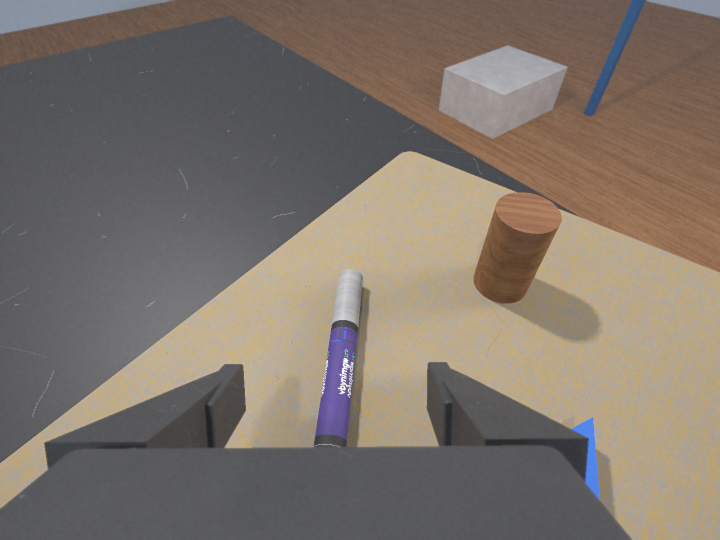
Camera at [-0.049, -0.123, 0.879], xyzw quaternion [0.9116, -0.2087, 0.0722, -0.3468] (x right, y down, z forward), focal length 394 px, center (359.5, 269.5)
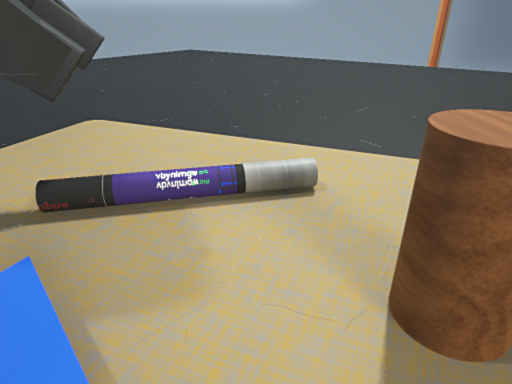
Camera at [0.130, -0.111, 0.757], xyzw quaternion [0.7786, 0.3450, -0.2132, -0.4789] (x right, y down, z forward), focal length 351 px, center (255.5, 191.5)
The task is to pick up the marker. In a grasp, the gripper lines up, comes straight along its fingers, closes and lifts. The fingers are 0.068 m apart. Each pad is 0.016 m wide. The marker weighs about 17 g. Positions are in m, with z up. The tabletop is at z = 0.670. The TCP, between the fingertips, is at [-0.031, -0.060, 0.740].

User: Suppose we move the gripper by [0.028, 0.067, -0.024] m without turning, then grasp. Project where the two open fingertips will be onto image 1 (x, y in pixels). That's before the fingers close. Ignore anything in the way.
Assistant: [273, 281] and [399, 279]

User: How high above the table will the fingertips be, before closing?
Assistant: 0.046 m

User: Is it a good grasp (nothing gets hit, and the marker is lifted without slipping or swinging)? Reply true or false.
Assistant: false

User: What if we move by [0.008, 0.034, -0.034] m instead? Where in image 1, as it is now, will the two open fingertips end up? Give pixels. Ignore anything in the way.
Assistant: [259, 351] and [396, 350]

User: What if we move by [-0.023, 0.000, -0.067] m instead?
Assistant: [231, 467] and [371, 466]
